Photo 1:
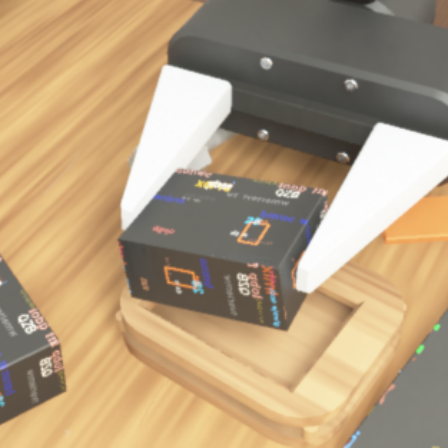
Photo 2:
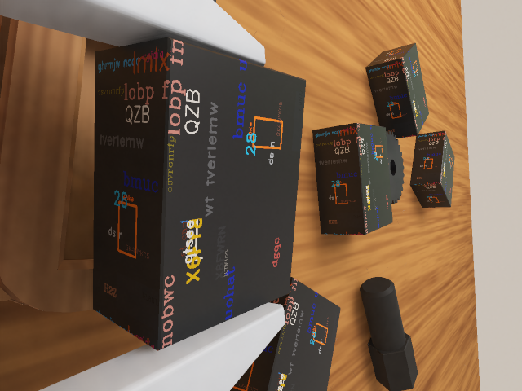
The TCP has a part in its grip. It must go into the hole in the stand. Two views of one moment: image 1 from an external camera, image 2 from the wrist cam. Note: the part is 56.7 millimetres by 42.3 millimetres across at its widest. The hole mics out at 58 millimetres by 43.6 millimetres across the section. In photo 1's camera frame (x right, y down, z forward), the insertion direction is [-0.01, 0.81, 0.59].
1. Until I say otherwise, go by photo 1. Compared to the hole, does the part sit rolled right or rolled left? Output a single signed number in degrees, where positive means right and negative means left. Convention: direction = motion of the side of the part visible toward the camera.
11
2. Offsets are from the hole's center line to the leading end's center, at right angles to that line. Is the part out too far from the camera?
Yes
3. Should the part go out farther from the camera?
No
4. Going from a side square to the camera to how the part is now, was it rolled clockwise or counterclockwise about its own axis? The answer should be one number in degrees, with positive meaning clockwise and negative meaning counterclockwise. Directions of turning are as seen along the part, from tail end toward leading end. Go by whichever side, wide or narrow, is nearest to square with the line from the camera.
31
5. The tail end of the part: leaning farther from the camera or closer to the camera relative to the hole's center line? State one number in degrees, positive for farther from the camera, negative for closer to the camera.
6
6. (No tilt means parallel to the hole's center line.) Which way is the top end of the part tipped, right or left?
It's tipped left.
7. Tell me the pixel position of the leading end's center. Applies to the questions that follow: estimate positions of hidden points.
(233,273)
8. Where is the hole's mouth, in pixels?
(252,302)
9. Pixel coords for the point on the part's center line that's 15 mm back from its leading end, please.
(227,238)
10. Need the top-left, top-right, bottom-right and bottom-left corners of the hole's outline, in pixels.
(145,303), (220,231), (358,300), (290,386)
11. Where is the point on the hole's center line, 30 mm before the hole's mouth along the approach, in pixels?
(254,238)
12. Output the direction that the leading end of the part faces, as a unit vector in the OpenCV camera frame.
[0.13, 0.86, 0.49]
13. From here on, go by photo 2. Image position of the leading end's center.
(171,182)
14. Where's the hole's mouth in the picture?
(156,154)
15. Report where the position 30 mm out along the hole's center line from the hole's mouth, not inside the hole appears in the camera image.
(238,140)
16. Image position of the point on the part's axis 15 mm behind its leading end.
(210,189)
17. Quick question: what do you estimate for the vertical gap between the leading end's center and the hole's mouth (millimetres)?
8.0
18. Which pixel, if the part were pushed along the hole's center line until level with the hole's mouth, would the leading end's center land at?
(152,184)
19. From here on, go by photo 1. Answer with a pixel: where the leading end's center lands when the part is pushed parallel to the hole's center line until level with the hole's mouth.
(233,290)
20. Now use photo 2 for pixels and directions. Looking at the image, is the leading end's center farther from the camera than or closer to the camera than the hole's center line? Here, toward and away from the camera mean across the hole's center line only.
Closer
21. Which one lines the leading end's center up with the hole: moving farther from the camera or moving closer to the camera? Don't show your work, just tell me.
Farther
